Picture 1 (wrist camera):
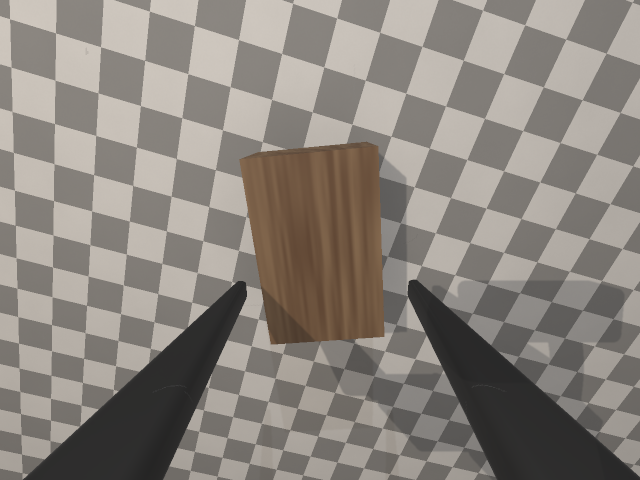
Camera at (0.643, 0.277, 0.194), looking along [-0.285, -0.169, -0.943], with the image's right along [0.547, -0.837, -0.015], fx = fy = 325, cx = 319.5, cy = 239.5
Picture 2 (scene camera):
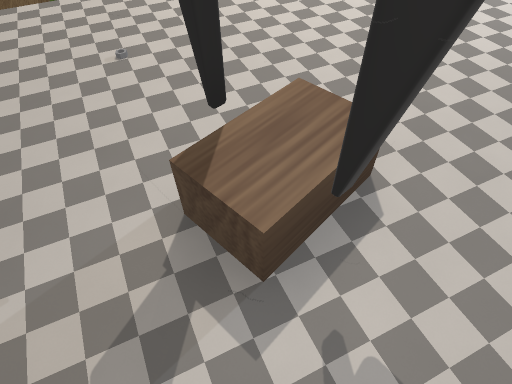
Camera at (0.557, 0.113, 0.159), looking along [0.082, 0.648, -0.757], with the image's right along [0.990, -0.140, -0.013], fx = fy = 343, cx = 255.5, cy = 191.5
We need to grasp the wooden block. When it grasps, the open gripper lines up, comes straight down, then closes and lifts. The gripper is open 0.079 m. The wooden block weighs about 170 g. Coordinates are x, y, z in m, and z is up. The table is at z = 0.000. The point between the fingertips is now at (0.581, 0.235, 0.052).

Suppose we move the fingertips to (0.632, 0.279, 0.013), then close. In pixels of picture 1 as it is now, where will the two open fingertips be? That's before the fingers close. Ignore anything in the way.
(236, 142) and (384, 140)

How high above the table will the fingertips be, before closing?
0.013 m

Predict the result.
It slips out as the fingers close.
